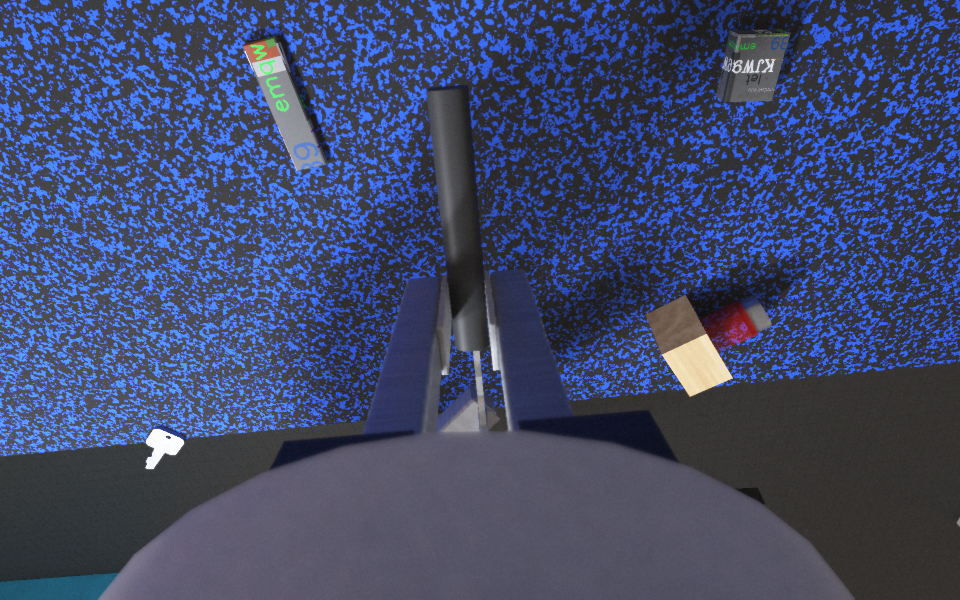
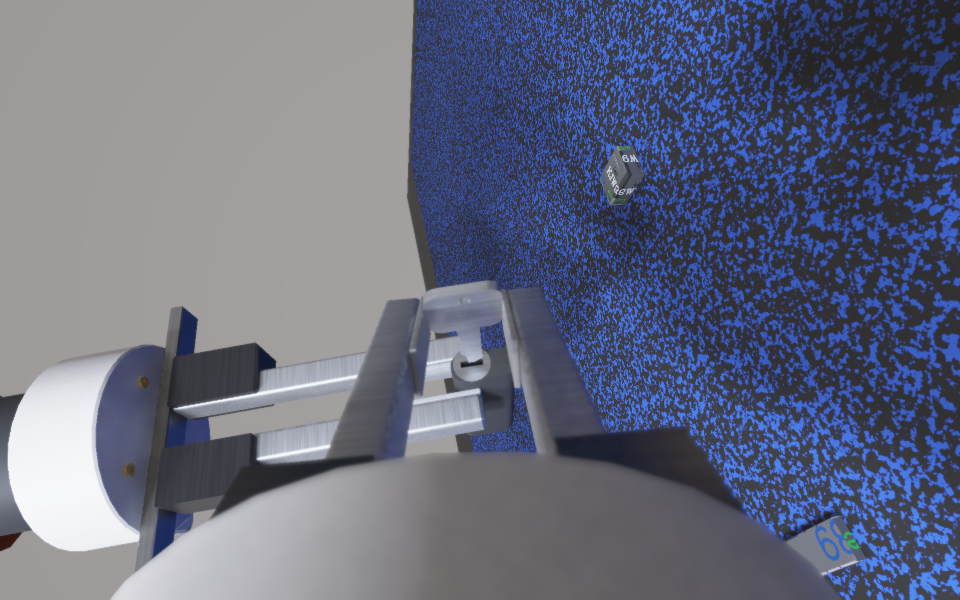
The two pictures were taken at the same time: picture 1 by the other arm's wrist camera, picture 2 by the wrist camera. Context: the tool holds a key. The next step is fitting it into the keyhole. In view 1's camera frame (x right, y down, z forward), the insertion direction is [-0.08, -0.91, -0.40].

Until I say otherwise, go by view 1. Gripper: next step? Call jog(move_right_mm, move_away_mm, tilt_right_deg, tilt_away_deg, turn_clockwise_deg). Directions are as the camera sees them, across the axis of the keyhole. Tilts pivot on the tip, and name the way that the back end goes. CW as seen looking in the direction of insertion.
jog(0.0, 0.0, 0, 0, 0)
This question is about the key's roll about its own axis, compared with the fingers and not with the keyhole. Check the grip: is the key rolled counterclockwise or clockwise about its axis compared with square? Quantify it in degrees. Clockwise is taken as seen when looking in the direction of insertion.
Counterclockwise, 4°
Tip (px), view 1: (476, 349)
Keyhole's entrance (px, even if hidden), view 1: (475, 338)
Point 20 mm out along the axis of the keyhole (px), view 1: (479, 389)
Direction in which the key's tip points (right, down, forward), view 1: [-0.08, -0.91, -0.40]
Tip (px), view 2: (471, 359)
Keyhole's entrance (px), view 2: (471, 363)
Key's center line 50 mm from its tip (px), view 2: (462, 293)
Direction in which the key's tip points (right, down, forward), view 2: [0.04, 0.48, 0.87]
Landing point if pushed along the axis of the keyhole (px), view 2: (471, 363)
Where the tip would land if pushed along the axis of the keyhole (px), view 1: (475, 338)
